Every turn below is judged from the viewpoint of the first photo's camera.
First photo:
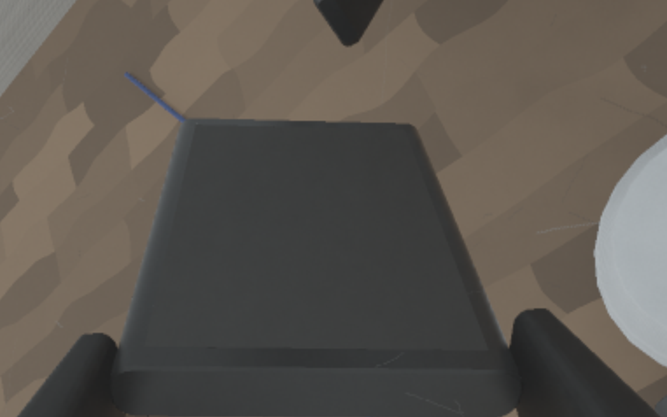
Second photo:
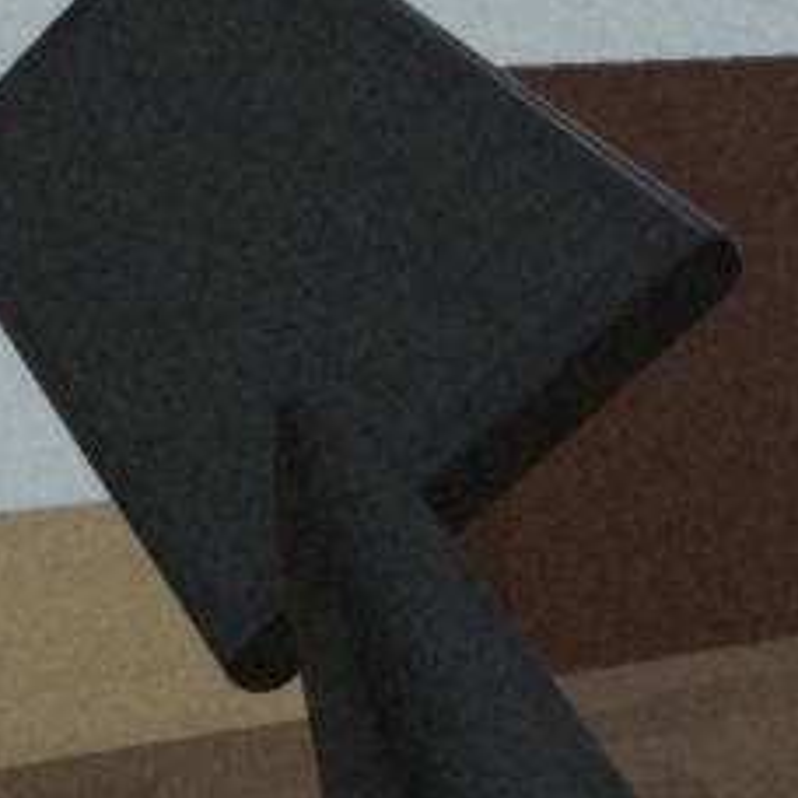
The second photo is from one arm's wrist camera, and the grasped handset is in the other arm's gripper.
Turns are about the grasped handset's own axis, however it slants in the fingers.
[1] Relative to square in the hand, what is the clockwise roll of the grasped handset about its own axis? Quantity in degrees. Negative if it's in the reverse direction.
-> 4.8
